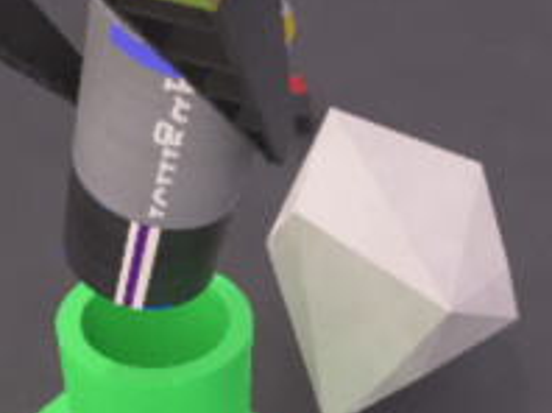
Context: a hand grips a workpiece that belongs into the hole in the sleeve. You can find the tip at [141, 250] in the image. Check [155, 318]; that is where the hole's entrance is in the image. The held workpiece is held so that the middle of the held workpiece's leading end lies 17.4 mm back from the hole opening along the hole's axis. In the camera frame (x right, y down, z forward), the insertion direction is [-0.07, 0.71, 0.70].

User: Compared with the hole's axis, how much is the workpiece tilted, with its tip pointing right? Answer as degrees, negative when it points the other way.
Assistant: -11
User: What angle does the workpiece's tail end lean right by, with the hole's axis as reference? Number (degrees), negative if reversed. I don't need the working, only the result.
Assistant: 11
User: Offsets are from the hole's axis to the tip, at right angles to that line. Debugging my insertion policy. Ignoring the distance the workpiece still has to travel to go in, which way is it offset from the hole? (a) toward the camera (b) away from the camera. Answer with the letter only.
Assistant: b
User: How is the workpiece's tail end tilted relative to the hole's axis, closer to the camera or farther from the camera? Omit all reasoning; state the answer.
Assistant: Closer
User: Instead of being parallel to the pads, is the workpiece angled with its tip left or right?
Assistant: Left
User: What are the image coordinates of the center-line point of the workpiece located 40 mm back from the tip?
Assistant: [174, 101]
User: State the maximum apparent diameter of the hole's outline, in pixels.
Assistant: 150 px
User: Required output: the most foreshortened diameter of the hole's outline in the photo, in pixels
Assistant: 95 px
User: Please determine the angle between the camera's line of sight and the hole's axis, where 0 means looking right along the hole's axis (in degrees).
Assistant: 50 degrees
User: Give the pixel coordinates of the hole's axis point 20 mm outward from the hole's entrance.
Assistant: [151, 245]
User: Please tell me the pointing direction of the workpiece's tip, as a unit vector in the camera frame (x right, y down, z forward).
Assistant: [-0.29, 0.54, 0.79]
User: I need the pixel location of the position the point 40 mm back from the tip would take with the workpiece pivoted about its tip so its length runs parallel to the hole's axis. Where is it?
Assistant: [129, 70]
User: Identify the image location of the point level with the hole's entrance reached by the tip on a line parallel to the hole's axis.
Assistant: [145, 313]
